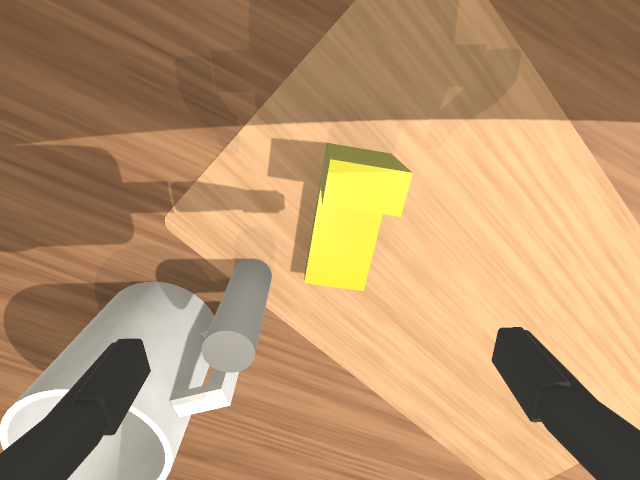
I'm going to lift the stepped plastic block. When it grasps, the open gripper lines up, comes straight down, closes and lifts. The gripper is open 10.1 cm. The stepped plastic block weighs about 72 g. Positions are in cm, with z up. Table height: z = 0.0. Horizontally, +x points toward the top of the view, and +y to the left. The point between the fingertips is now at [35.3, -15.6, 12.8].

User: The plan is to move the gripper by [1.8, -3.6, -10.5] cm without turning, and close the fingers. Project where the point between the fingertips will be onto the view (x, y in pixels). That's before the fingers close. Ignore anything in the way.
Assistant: [383, 190]

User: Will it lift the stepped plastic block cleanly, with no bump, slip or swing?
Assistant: Yes.
